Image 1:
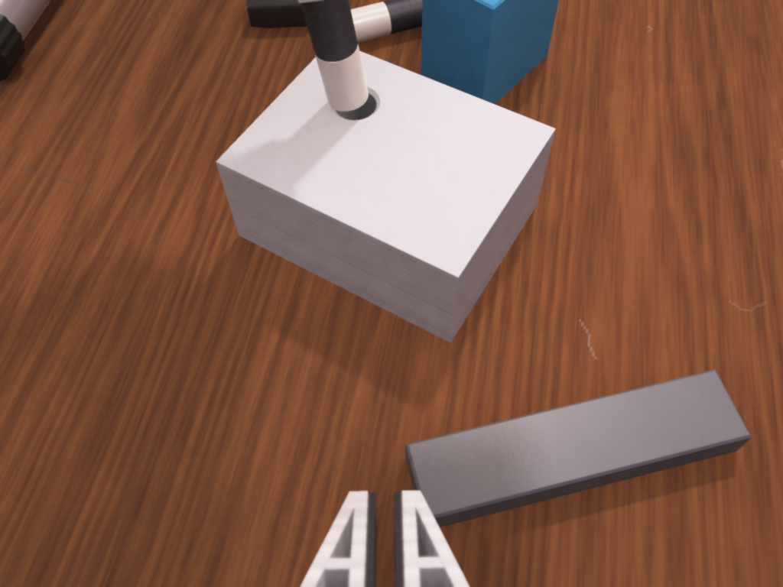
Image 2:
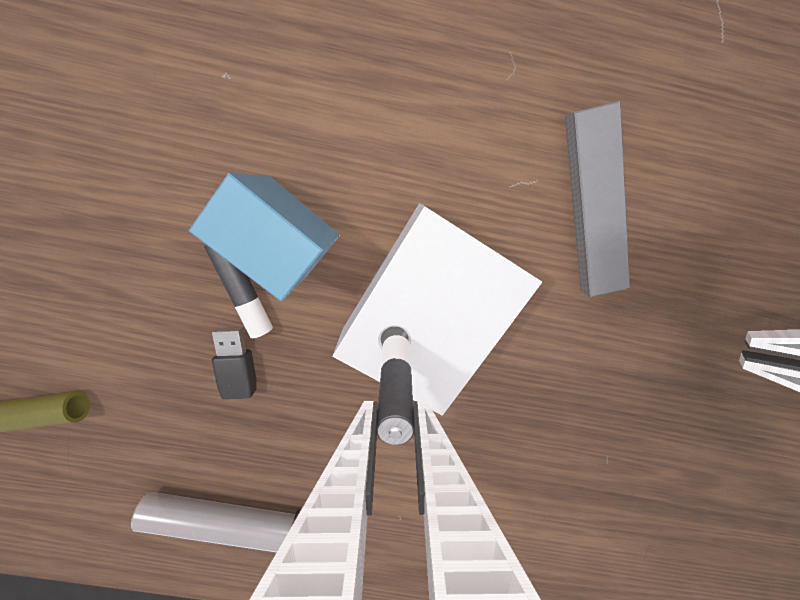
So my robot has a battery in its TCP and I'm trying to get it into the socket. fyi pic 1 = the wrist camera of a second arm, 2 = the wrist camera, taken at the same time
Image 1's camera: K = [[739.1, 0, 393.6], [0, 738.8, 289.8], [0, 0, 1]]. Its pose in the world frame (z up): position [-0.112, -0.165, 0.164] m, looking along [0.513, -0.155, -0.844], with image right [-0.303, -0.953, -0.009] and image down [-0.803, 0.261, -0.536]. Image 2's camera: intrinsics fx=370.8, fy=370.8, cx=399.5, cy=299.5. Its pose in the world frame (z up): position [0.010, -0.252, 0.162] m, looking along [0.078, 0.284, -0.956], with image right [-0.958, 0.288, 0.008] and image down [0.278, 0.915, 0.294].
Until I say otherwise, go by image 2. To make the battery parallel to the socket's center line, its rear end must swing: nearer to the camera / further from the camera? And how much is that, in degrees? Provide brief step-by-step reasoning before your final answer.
If it were straight, the battery would be seen about 24° from end-on
It's seen about 31° from end-on
Its rear end leans 31 - 24 = 7° further from the camera, so its tip points nearer to the camera
So: Nearer, 7°
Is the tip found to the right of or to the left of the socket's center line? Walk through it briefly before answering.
Tip at [396, 346], socket at [394, 340]
Gap along the axis ≈ 2.3 mm
Pushed straight in, it lands at [396, 344]
Its miss has a component of 2.0 px to the right
Scale that way ≈ 2.59 px/mm
Offset = 2.0 / 2.59 = 0.8 mm
So: Right
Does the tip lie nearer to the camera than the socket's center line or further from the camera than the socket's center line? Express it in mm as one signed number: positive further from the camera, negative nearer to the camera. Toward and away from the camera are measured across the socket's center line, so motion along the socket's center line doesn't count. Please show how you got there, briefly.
Image 2: tip at [396, 346], socket at [394, 340]
Image 1: tip at [348, 97], socket at [355, 102]
Let g be the gap along the axis, d the offset away from image 2's camera, and s the offset to the right in image 2
s ≈ 0.8 mm
In image 2 it looks 2.4 mm out along the axis: 0.4 g + 0.92 d - 0.01 s = 2.4
In image 1 it looks 1.2 mm out along the axis: 0.73 g + 0.05 d - 0.68 s = 1.2
Solving: g = 2.3 mm, d = 1.6 mm
So: 1.6
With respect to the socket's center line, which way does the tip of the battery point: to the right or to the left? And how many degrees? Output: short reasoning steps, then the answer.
Tip at [396, 346]
30 mm back along its center line: [395, 398]
If it were straight, that would be at [396, 387]
The difference has a component of 0.6 px to the left
At about 3.28 px/mm, that's 0.6 / 3.28 = 0.2 mm
Its rear end leans asin(0.2 / 30) = 0° that way
So: 0°
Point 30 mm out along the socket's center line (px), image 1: [348, 1]
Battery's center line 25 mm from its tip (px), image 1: [328, 14]
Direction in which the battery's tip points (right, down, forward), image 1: [0.13, 0.54, 0.83]
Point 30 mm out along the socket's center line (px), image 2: [394, 379]
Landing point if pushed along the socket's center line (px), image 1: [348, 104]
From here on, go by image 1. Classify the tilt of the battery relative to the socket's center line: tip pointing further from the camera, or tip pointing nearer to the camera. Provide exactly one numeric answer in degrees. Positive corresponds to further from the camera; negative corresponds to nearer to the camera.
-1
